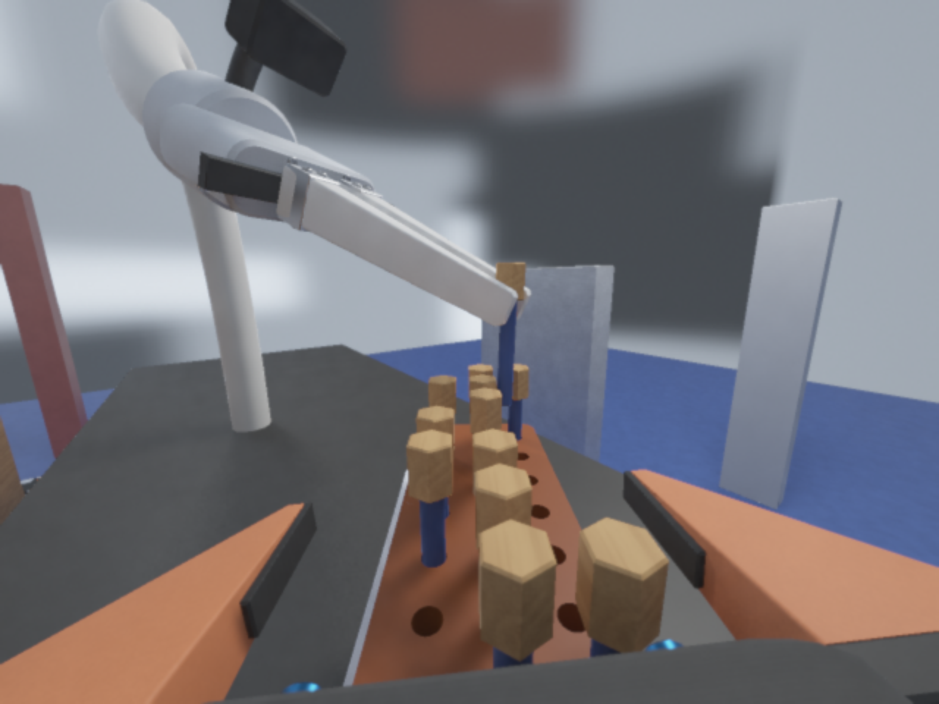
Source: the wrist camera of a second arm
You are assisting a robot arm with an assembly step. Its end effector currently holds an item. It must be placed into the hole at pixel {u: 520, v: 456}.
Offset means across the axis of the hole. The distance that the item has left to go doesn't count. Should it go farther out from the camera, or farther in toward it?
Farther in toward the camera, 2.5 mm.
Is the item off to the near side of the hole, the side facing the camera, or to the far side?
far
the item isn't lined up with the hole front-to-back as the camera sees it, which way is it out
back, away from the camera
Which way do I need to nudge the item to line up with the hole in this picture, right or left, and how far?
Right, 8.0 mm
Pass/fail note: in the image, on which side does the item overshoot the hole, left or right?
Left
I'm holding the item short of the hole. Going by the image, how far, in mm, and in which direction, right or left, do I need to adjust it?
8.0 mm, right
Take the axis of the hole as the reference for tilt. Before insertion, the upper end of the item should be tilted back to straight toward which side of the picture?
Left
